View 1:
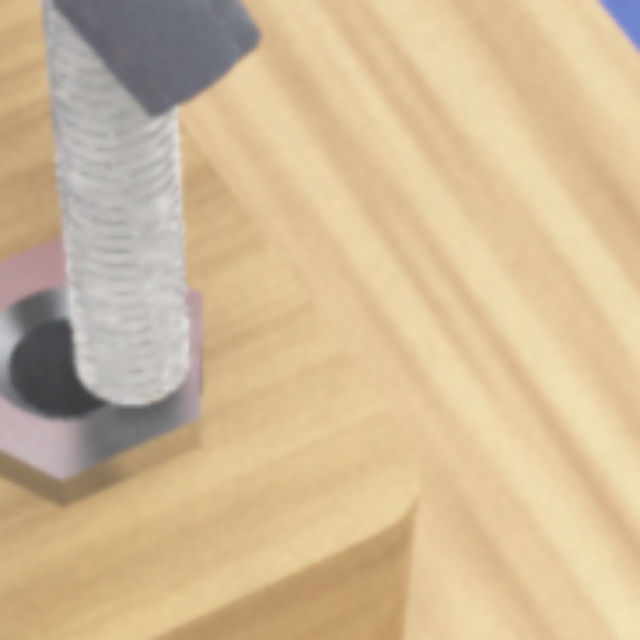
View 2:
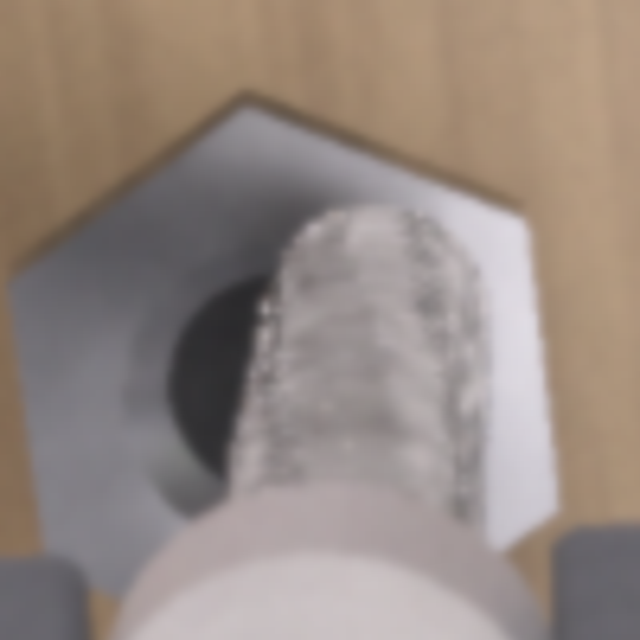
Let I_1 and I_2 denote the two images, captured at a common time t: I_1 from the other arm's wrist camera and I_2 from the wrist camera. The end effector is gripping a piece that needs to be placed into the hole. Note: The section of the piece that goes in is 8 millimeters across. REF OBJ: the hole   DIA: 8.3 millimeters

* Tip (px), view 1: [133, 362]
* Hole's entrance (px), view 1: [67, 353]
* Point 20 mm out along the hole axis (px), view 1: [58, 157]
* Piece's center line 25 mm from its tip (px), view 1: [113, 96]
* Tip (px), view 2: [378, 309]
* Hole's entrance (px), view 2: [283, 397]
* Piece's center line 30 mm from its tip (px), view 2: [345, 588]
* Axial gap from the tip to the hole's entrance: 1.2 mm
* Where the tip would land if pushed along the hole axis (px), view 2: [377, 300]
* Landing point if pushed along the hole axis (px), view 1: [133, 373]

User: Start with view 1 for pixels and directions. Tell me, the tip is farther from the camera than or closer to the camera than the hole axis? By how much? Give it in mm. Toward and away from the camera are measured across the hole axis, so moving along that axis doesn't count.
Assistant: Closer, 1.9 mm

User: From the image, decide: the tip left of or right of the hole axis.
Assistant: Right

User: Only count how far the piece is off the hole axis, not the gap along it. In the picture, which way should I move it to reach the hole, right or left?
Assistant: left

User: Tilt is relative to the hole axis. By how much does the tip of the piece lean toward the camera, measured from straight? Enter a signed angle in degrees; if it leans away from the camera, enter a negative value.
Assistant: 3°

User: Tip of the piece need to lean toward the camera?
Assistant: No

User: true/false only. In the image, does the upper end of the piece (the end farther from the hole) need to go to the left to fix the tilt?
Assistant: false

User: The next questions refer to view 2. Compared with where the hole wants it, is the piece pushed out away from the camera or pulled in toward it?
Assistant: Pulled in

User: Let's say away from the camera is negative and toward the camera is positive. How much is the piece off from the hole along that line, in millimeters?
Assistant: +3.3 mm
